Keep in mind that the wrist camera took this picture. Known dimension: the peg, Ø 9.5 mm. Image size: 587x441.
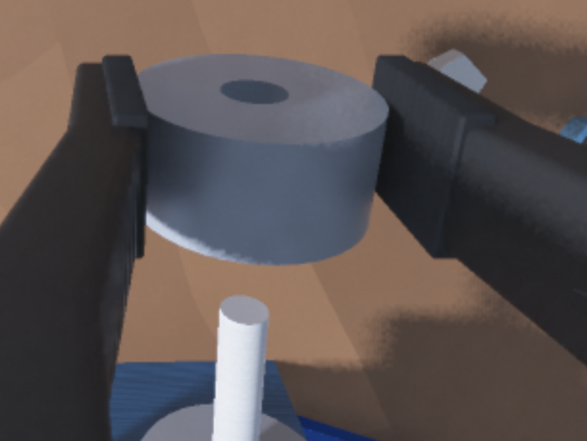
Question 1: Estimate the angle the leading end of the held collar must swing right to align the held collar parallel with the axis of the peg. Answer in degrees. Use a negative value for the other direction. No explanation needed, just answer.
1.9
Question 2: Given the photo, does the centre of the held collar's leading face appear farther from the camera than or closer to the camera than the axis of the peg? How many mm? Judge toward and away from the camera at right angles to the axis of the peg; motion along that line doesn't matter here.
Closer, 0.6 mm
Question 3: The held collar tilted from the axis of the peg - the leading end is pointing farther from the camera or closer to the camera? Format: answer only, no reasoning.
Farther
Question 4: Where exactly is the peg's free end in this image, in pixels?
(244, 309)
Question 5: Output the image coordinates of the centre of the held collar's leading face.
(243, 197)
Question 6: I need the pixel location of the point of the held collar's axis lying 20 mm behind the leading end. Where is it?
(253, 99)
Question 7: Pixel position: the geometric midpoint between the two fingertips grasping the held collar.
(247, 115)
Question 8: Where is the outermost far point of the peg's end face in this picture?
(245, 295)
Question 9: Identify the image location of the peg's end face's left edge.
(220, 306)
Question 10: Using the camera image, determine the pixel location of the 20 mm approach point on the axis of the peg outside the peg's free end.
(250, 221)
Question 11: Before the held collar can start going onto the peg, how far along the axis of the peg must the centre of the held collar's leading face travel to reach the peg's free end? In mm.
25.2 mm
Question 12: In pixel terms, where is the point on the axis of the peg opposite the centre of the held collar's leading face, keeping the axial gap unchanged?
(251, 197)
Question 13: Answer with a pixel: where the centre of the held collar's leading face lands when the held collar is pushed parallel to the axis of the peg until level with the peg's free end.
(236, 310)
